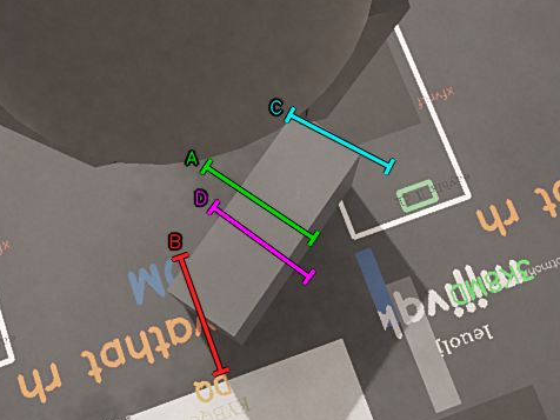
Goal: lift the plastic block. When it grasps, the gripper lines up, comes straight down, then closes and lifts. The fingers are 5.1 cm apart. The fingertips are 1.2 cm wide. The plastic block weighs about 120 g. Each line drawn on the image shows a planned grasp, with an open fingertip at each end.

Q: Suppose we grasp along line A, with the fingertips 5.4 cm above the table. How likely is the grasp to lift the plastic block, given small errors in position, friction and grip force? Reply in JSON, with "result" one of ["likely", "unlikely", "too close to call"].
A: {"result": "unlikely"}
